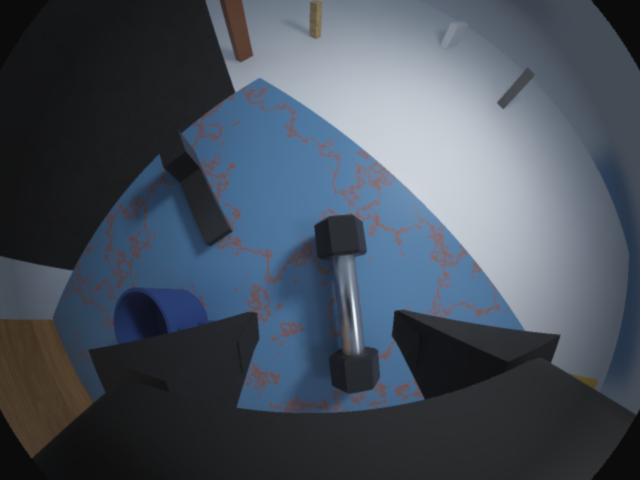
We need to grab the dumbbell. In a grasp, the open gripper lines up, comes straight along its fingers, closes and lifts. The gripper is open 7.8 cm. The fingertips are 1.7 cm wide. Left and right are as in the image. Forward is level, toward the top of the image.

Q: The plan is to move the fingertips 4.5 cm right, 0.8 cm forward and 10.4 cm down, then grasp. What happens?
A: It's held firmly, and lifts cleanly.

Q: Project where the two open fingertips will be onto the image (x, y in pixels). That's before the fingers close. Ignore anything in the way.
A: (326, 301) and (398, 298)
